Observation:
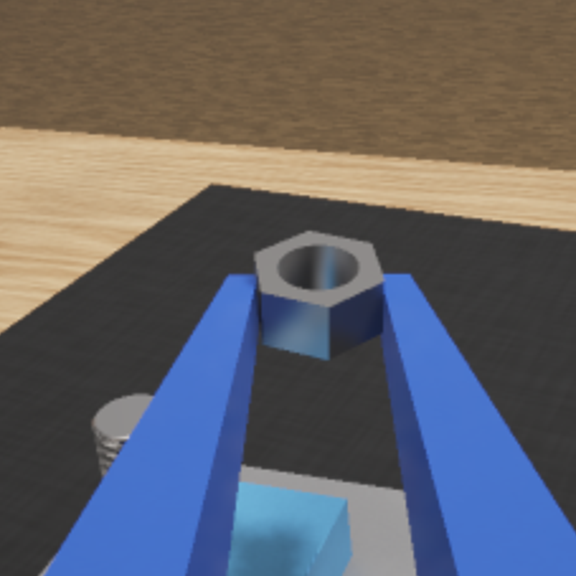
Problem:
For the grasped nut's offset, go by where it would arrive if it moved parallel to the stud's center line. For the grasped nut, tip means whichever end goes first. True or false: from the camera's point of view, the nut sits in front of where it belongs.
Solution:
False
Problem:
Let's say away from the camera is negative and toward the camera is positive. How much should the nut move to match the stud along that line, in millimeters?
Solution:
+8.6 mm
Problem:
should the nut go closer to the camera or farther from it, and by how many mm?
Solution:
closer to the camera, 8.6 mm
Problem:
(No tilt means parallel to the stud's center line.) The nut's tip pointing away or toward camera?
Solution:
away
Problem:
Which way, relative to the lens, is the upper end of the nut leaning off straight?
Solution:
Toward the lens
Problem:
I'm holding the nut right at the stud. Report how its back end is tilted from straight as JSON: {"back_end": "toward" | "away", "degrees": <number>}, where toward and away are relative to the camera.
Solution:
{"back_end": "toward", "degrees": 7}
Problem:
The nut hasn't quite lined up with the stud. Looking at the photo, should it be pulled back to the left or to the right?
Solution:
It should be pulled back to the left.
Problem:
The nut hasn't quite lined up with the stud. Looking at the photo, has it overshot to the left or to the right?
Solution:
It has overshot to the right.
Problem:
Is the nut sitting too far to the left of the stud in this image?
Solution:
No
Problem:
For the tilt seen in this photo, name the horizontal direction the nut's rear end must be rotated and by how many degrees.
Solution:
Left, 4°
